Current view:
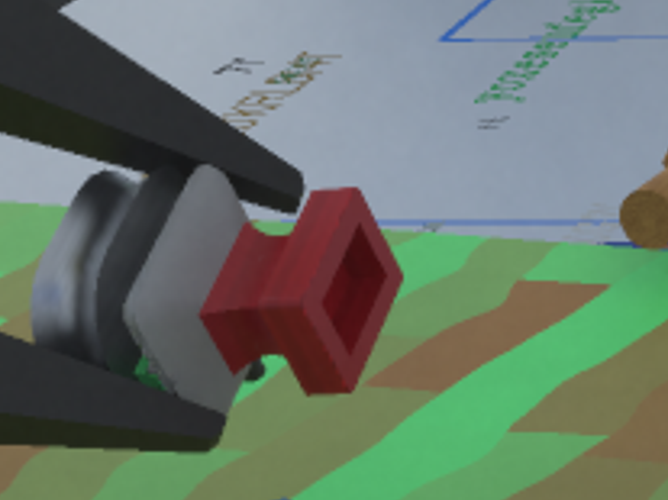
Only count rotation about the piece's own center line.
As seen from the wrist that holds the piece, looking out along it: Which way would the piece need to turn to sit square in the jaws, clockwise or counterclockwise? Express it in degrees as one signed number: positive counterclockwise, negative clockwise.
-16
